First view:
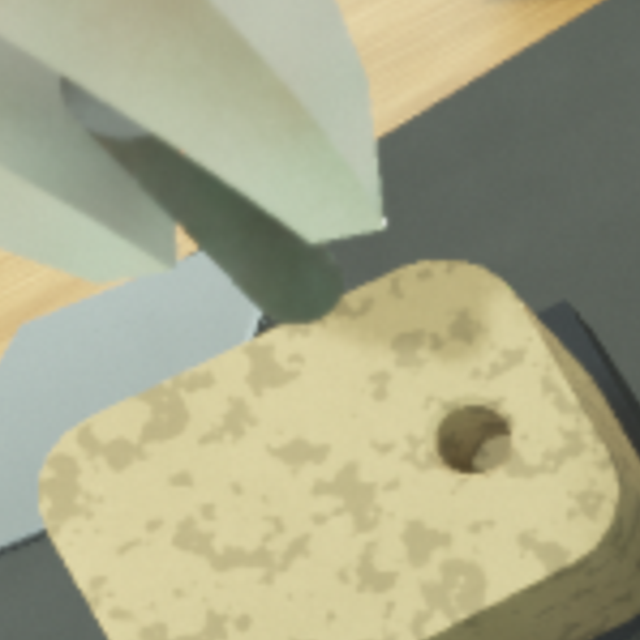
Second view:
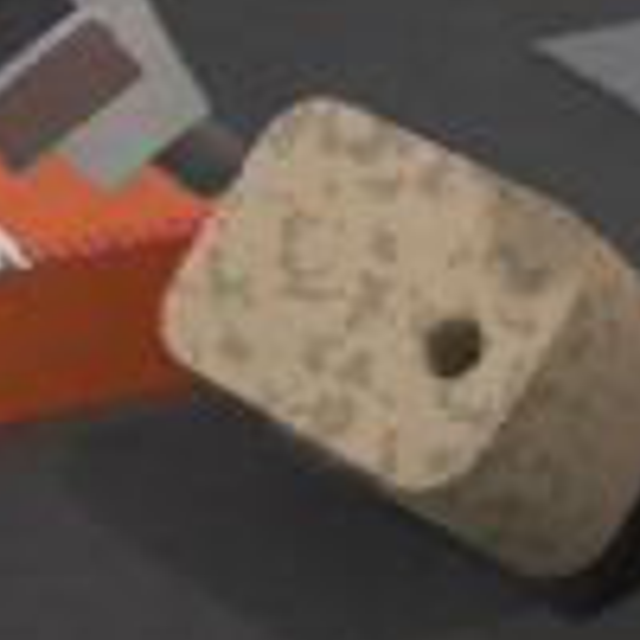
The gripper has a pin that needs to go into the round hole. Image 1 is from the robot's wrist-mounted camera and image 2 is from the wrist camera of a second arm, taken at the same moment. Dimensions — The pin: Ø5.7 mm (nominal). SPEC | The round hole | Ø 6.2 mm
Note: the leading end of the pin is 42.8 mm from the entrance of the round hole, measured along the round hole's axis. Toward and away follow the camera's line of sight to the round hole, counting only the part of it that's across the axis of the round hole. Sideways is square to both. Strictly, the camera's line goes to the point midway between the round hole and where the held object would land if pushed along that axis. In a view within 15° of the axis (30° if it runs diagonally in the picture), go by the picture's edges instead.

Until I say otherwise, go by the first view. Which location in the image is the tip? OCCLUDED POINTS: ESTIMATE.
(296, 283)

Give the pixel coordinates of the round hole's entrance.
(470, 437)

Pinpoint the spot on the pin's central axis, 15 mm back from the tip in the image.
(223, 200)

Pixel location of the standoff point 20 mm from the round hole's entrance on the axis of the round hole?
(391, 375)

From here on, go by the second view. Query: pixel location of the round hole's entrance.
(450, 344)

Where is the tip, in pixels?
(212, 164)

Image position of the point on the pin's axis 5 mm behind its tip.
(182, 142)

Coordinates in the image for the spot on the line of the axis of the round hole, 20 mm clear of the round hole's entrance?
(344, 261)

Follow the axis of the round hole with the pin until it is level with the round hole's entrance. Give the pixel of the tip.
(456, 355)

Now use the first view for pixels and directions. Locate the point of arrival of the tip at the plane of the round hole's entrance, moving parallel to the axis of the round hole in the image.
(487, 438)

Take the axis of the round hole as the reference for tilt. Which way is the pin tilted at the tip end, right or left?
Left

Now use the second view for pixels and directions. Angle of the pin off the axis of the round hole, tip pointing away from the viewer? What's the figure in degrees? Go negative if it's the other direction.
5
